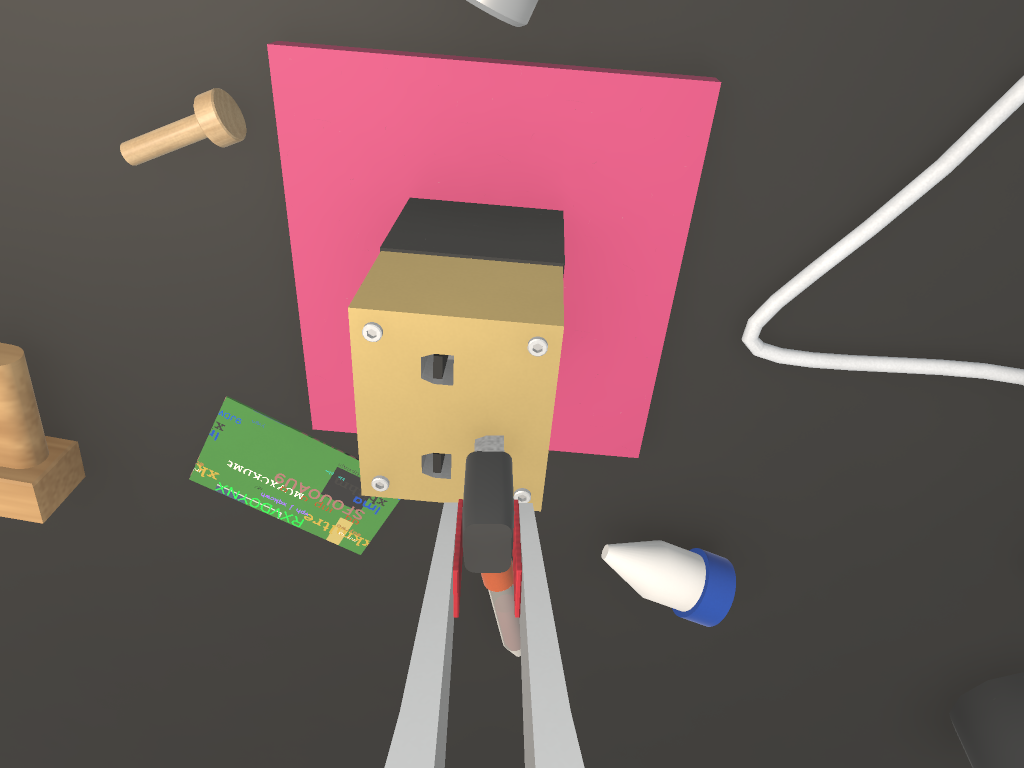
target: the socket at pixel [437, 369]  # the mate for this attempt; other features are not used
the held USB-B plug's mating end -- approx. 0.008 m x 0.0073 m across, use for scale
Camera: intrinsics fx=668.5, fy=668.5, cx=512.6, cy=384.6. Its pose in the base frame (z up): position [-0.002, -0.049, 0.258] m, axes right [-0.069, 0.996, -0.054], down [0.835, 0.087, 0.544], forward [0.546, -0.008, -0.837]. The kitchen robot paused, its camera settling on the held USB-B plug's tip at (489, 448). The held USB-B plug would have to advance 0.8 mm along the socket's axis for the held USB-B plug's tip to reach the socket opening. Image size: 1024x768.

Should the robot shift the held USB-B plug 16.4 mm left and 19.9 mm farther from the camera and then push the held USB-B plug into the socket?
Not yet. That move goes the wrong way. Tilt the held USB-B plug's rear end 3° left and 6° farther from the camera, pivoting on its tip. Turn it 2° clockwise, as seen from its rear end. Shift the held USB-B plug 16.4 mm left and 19.9 mm closer to the camera. Then slide it straight in.
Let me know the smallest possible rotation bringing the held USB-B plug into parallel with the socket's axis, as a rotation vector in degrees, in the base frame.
[4, 6, 0]
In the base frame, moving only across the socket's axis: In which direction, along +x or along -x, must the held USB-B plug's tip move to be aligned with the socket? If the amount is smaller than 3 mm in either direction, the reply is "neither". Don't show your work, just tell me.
-x
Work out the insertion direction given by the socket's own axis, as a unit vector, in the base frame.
[0.00, 0.00, -1.00]
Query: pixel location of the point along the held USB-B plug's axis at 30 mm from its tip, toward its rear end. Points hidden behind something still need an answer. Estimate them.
(488, 524)
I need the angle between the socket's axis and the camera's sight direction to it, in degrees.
33°
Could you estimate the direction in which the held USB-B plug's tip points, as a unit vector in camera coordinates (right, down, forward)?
[-0.02, -0.46, 0.89]
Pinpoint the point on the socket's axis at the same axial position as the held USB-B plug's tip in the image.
(436, 371)
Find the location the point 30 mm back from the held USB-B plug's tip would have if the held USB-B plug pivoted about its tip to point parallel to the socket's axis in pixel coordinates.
(477, 534)
